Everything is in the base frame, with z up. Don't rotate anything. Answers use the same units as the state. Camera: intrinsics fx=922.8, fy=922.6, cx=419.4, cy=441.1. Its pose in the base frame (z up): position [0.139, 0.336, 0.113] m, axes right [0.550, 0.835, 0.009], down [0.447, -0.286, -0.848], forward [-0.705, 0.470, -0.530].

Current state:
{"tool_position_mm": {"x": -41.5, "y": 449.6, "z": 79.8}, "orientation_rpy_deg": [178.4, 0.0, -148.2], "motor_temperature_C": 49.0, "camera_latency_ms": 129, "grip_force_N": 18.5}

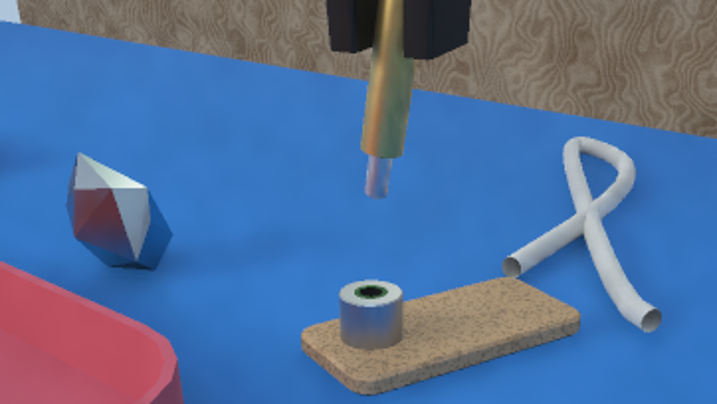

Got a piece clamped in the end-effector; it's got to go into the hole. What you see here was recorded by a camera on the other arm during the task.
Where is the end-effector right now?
{"x": -41.5, "y": 449.6, "z": 79.8}
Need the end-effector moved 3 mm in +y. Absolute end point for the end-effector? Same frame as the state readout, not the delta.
{"x": -41.5, "y": 452.6, "z": 79.8}
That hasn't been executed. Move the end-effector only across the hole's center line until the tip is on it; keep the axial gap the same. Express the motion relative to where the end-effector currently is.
{"x": 1.2, "y": -2.4, "z": 0.0}
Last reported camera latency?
129 ms
